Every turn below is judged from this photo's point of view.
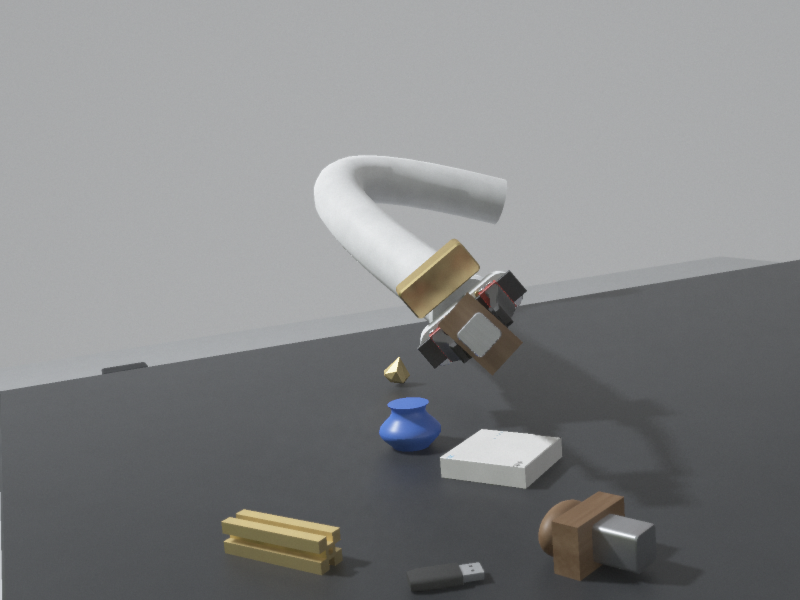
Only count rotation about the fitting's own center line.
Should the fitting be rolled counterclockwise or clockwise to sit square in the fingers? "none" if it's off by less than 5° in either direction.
Clockwise

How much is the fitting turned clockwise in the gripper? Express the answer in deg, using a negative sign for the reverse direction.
-7

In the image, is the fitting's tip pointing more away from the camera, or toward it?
Toward
